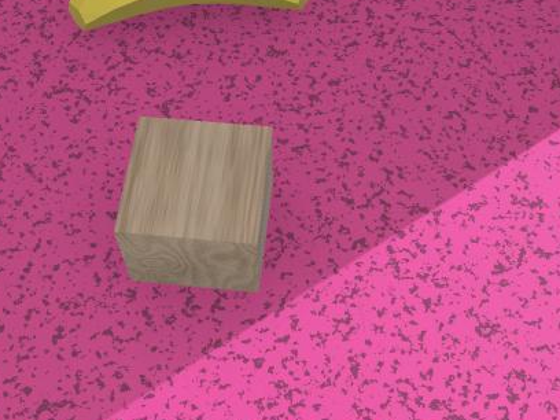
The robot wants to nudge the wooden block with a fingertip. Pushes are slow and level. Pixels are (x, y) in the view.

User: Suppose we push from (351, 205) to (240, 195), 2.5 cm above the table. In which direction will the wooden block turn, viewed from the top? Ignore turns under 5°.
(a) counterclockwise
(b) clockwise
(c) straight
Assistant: c
